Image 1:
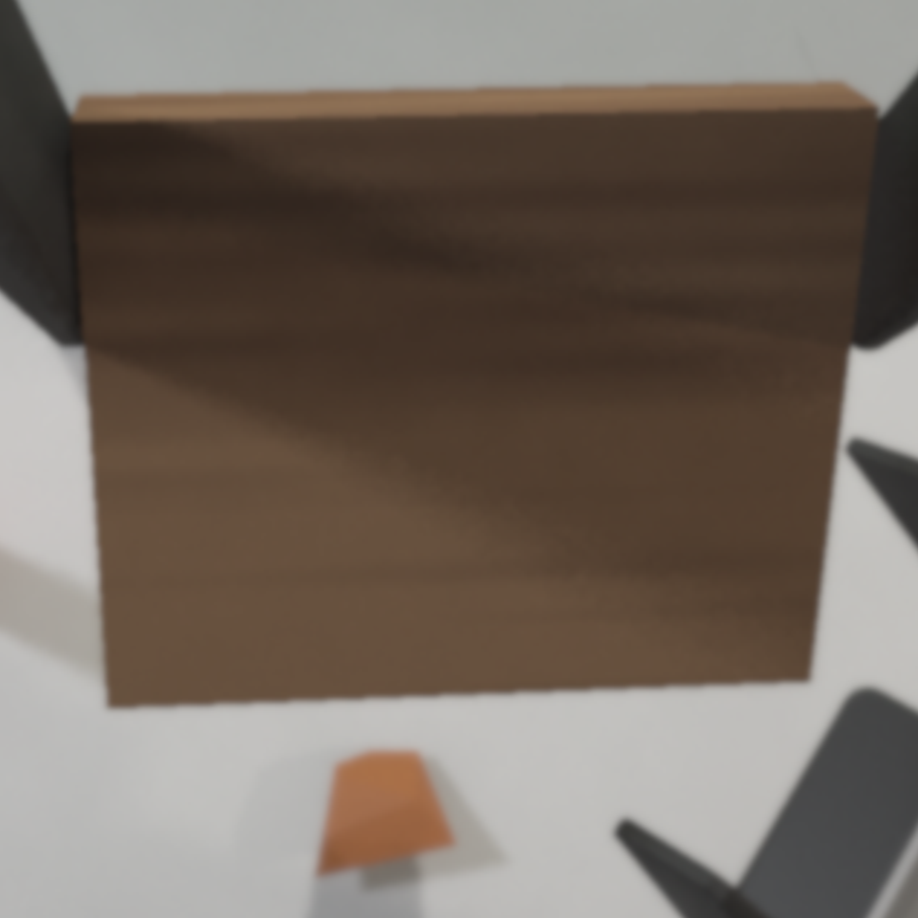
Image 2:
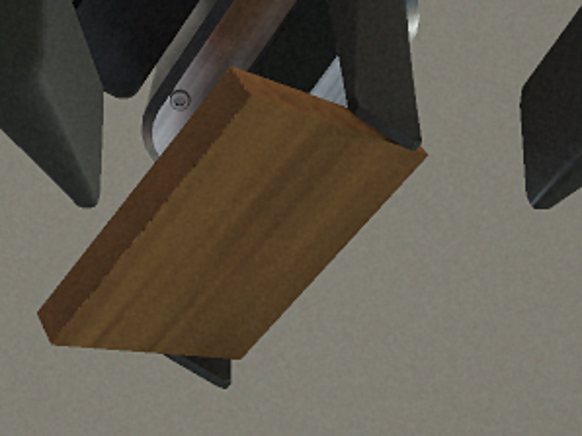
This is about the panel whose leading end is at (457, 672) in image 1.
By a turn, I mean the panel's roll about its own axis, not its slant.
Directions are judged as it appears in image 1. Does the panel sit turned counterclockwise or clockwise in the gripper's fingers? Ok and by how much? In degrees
4° counterclockwise
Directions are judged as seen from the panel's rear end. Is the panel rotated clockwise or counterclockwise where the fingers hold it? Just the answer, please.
Counterclockwise
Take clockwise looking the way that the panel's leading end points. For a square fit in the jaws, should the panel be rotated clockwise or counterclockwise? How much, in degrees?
4° clockwise
